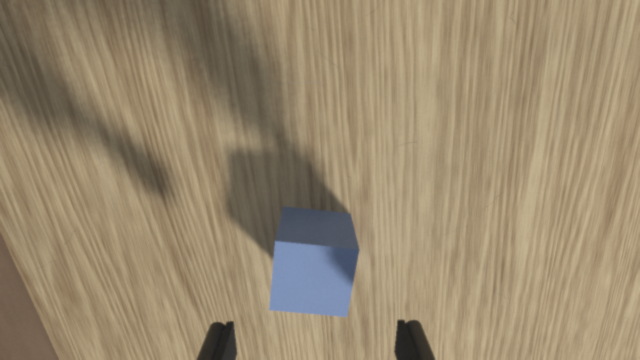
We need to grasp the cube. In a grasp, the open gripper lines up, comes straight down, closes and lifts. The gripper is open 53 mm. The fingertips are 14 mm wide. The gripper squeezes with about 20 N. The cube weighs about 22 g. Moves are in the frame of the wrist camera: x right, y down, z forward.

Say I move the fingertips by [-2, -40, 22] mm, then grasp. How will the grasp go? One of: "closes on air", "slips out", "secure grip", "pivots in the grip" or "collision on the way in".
secure grip
